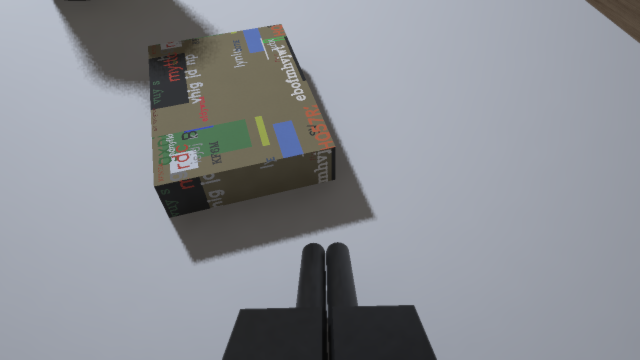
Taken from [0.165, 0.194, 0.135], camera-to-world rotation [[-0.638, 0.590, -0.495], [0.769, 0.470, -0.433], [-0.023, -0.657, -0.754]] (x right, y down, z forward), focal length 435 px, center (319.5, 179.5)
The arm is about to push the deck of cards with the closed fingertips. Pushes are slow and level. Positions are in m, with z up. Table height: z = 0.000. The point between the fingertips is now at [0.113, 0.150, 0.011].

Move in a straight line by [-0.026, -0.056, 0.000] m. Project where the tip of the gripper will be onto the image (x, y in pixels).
[259, 152]

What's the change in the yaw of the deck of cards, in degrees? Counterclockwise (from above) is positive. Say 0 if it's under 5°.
0
